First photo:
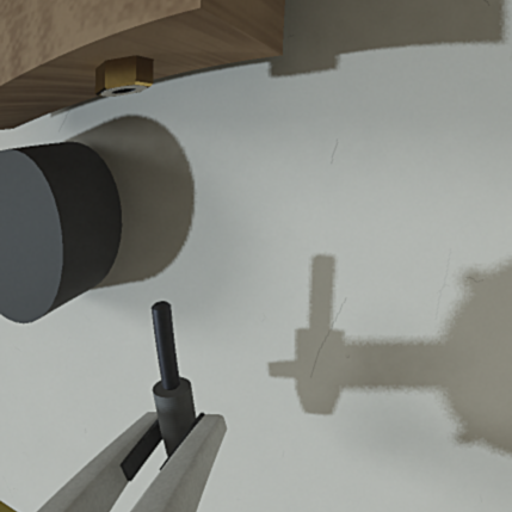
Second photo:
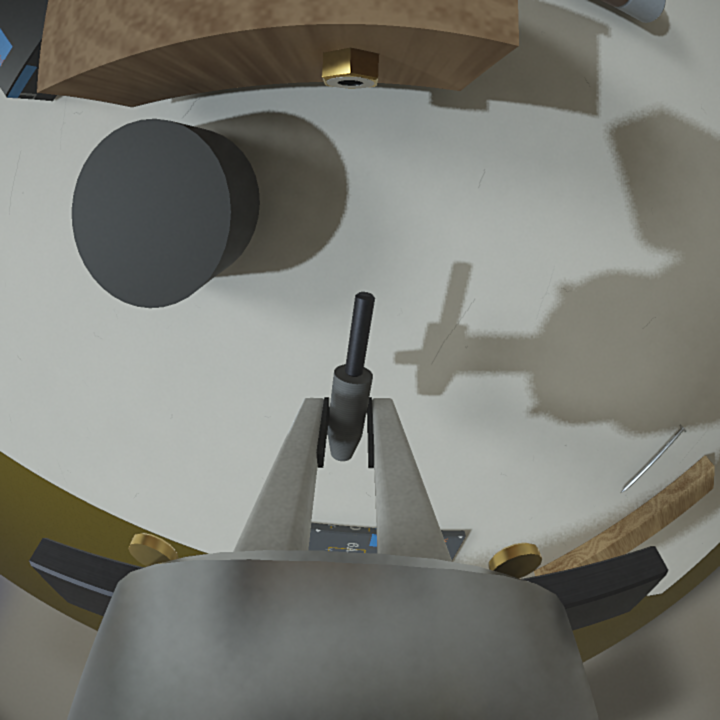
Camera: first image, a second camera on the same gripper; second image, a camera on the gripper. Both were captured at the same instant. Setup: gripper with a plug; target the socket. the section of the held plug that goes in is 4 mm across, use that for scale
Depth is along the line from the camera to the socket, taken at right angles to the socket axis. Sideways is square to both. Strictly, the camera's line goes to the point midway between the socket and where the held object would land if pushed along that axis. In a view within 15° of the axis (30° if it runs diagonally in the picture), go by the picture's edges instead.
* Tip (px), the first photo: (160, 303)
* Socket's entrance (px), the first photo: (123, 90)
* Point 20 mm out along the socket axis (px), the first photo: (128, 198)
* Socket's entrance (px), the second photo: (350, 82)
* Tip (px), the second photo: (365, 293)
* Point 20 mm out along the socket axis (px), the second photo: (346, 187)
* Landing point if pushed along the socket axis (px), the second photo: (373, 83)
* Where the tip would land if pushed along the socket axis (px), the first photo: (141, 85)
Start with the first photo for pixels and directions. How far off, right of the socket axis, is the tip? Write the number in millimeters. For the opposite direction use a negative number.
3.3
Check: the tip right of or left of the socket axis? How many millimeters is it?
Right, 3.3 mm
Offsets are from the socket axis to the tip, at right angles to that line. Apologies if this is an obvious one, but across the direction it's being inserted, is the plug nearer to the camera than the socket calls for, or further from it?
nearer
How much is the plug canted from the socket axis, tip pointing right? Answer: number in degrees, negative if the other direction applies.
5
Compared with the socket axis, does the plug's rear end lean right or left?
Left
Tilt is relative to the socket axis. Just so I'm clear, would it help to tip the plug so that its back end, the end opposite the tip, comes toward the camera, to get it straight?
Yes
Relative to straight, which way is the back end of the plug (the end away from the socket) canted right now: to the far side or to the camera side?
Far side
